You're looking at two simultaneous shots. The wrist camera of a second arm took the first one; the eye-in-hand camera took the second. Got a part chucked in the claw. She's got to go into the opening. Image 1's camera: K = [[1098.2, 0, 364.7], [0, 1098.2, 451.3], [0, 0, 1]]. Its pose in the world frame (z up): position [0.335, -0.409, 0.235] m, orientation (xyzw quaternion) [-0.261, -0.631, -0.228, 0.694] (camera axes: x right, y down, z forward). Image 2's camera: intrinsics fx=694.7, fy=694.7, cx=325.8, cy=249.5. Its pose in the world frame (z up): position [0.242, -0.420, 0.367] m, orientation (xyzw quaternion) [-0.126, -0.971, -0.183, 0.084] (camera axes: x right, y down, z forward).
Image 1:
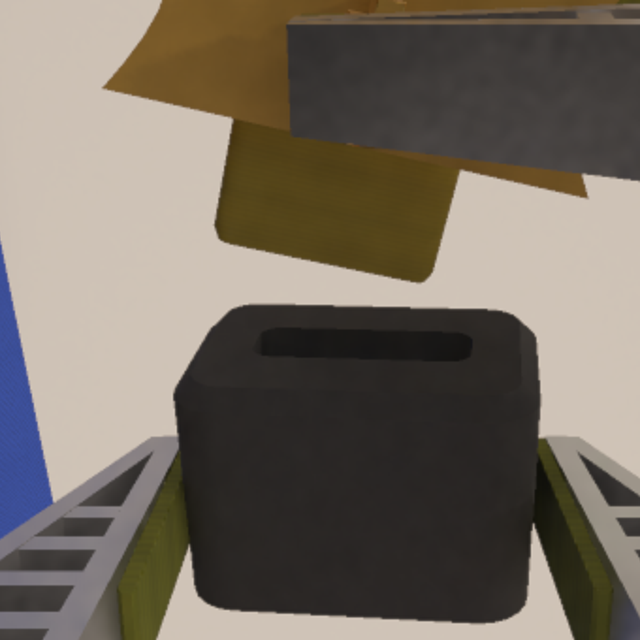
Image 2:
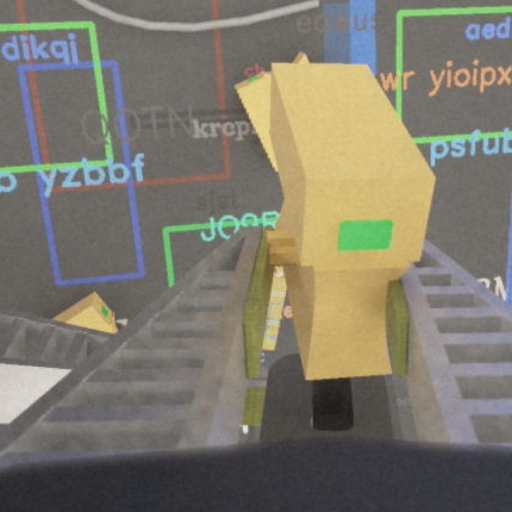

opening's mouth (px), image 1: (363, 343)
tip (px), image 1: (322, 254)
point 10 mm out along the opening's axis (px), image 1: (361, 259)
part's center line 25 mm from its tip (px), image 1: (376, 9)
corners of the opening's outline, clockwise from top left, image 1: (263, 326), (472, 332), (471, 362), (249, 355)
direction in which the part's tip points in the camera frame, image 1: [-0.23, 0.88, 0.42]
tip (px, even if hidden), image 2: (320, 339)
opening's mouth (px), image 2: (332, 395)
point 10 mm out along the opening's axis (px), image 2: (331, 353)
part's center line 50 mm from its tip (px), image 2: (341, 117)
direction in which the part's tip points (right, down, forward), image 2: [-0.07, 0.82, 0.57]
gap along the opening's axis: 11.2 mm
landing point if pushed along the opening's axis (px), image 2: (321, 385)
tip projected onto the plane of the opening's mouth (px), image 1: (325, 350)
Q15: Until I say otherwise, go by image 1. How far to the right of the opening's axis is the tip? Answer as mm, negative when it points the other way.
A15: -4.2
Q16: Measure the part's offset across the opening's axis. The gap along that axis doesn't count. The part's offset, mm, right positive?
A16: -4.2 mm
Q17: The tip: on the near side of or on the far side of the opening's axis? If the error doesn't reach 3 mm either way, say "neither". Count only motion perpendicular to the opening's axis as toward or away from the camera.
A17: neither
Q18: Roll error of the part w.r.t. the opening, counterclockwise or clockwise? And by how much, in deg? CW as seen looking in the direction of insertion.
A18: counterclockwise, 9.9 degrees
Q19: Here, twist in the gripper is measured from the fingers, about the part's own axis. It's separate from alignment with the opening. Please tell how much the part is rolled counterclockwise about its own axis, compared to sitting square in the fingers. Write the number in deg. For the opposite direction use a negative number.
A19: 9.3
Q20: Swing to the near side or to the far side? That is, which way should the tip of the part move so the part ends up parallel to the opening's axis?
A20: far side
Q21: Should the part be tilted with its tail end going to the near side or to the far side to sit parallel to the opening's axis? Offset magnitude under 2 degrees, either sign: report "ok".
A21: near side
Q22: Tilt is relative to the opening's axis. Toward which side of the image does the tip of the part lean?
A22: Left
